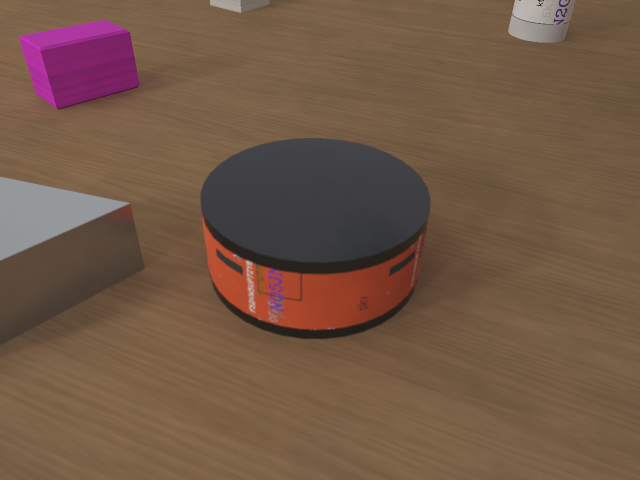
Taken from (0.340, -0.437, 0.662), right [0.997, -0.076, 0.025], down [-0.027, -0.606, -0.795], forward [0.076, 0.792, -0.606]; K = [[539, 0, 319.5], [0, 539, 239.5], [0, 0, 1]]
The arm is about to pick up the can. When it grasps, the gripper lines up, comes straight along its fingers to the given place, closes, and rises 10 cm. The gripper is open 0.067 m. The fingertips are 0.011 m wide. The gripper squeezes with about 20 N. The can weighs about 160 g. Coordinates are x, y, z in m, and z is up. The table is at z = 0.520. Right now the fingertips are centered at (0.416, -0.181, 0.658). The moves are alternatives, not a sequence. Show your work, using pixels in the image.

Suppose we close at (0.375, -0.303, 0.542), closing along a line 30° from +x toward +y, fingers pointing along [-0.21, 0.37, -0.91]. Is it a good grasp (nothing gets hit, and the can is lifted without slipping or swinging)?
Open fingertips: (301, 321) and (455, 248)
Their height above the table: 0.022 m
Way in: clear.
The fingers overlap it by 0.010 m from their tips.
They meet a corner or a slope.
That's too steep for friction to hold.
Answer: No.

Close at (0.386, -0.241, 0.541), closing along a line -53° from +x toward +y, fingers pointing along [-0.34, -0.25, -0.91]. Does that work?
Open fingertips: (332, 155) and (446, 220)
Their height above the table: 0.021 m
Way in: clear.
The fingers overlap it by 0.013 m from their tips.
They meet a corner or a slope.
That's too steep for friction to hold.
Answer: No
